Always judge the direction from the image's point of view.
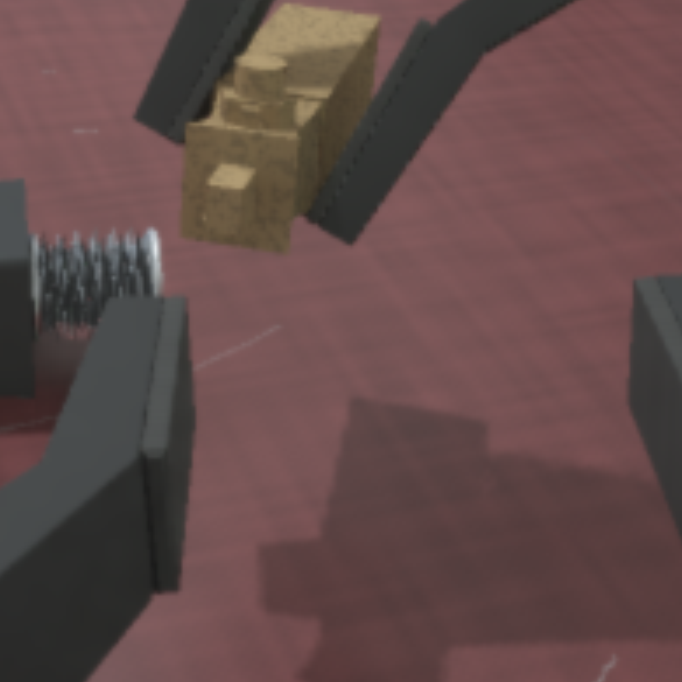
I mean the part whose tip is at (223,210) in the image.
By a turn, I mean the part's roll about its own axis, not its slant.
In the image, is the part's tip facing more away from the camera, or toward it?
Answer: Toward

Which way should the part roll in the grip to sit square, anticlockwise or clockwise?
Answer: Clockwise
